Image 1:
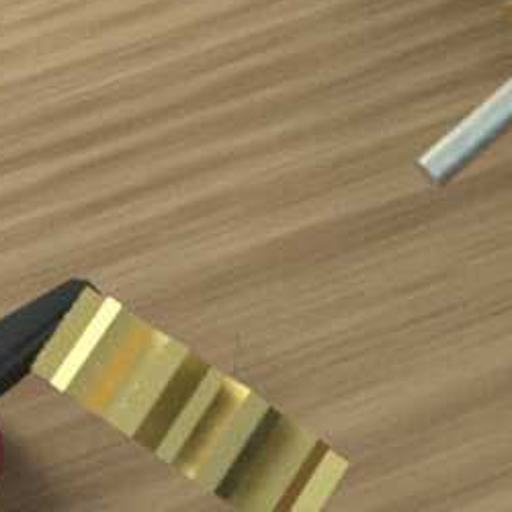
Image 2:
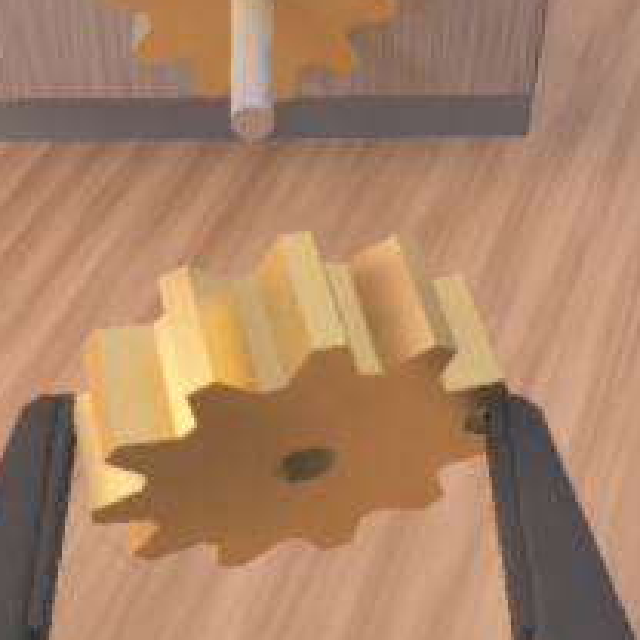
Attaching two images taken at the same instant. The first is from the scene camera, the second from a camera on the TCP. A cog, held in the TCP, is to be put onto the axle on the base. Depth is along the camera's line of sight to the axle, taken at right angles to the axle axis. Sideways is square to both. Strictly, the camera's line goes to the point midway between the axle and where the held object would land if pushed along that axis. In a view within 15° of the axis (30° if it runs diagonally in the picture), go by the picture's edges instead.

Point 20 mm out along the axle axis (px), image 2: (251, 238)
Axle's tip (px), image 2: (251, 123)
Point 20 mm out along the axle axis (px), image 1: (315, 273)
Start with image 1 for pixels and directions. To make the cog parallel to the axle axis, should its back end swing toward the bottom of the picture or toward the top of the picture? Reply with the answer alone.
Up
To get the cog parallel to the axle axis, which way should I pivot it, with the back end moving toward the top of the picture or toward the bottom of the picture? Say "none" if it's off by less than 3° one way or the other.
Up
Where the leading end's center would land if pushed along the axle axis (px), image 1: (438, 183)
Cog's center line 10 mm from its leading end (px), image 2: (299, 447)
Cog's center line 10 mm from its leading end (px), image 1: (172, 444)
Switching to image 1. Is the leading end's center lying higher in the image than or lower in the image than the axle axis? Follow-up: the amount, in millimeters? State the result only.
2 mm lower
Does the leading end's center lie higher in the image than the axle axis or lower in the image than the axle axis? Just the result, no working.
Lower
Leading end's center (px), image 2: (274, 357)
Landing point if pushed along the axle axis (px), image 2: (271, 114)
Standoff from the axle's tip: 38 mm
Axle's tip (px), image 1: (427, 176)
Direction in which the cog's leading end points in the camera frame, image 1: [0.54, -0.79, 0.29]
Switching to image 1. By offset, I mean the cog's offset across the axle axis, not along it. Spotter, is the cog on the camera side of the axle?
Yes
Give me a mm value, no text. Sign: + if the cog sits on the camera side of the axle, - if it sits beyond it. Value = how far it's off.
2
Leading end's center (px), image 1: (217, 375)
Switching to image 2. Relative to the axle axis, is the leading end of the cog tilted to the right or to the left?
Left
